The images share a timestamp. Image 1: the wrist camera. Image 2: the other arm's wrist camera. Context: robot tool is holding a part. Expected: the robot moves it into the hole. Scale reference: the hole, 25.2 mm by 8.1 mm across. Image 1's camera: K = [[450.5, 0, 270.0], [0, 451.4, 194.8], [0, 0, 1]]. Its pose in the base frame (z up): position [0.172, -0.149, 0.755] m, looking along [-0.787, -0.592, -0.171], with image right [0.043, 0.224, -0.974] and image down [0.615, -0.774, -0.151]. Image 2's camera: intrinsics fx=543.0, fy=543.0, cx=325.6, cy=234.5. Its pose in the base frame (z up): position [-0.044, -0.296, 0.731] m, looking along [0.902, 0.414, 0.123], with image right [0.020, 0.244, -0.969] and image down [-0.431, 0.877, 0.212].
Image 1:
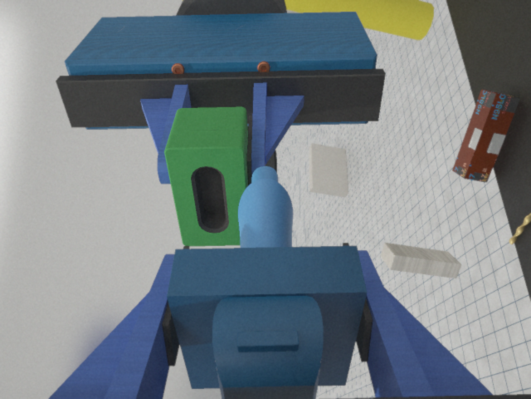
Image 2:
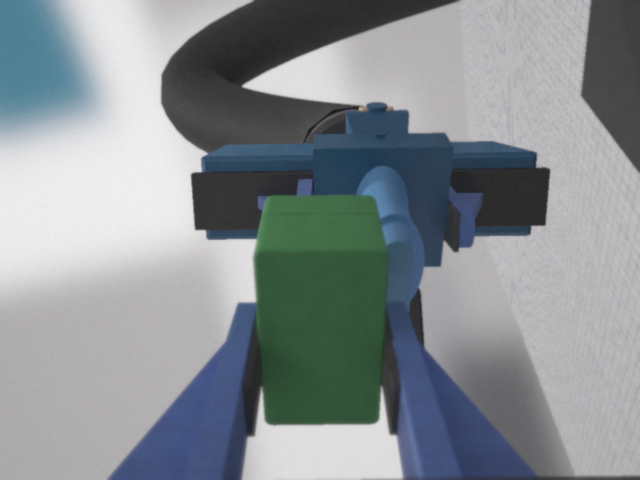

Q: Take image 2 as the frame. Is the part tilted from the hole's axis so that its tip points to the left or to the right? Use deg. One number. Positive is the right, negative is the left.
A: -0.9
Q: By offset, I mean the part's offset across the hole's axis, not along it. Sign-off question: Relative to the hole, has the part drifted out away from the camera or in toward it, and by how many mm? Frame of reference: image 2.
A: Out away from the camera, 6.1 mm
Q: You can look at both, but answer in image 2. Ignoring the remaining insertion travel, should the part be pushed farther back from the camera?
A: No.
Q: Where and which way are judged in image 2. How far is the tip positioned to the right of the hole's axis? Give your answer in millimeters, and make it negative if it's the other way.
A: 16.5
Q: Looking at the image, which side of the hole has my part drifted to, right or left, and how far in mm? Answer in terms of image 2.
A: Right, 16.5 mm
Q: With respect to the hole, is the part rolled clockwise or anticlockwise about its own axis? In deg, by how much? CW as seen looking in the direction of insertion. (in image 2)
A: clockwise, 0.7°
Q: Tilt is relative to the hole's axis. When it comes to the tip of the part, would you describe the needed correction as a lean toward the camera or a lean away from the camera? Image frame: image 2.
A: Toward
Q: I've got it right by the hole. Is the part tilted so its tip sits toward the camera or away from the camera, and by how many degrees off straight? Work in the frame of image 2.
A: Tip away from the camera, 2.7°
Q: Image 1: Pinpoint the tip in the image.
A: (265, 196)
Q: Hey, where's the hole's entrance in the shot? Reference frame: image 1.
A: (210, 201)
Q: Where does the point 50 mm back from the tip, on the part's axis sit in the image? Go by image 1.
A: (268, 349)
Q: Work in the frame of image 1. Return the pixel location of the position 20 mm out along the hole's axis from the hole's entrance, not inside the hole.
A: (204, 248)
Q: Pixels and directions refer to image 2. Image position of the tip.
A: (395, 285)
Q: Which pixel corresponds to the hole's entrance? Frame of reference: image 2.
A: (321, 277)
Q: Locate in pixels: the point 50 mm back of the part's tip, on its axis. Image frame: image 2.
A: (377, 193)
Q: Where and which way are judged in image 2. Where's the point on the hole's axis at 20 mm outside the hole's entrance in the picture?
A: (320, 237)
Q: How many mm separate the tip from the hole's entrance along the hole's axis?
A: 2.7 mm
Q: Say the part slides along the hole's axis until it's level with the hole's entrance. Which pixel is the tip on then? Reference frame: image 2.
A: (397, 291)
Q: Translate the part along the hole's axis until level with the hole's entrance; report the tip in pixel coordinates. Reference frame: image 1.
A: (265, 191)
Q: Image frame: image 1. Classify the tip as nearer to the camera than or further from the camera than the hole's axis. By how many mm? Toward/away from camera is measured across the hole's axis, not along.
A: nearer, 5.9 mm
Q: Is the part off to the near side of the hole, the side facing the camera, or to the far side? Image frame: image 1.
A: near
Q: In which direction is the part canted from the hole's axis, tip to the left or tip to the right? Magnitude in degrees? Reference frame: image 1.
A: left, 0.8°
